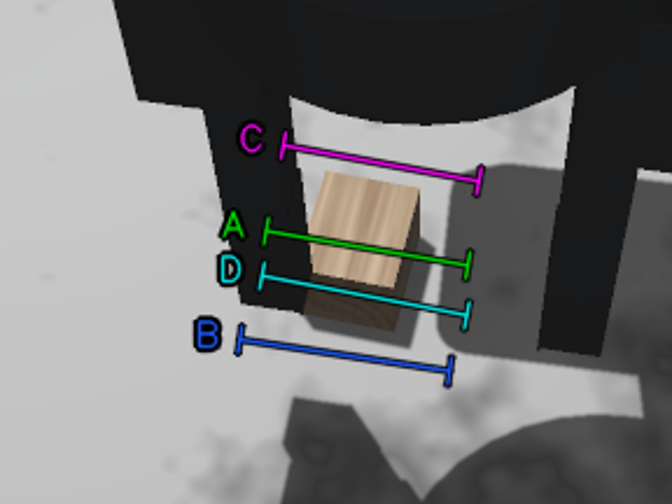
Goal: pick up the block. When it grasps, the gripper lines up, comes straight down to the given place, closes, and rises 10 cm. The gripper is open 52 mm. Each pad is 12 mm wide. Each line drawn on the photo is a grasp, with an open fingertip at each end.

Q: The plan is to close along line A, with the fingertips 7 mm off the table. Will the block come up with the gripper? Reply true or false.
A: true
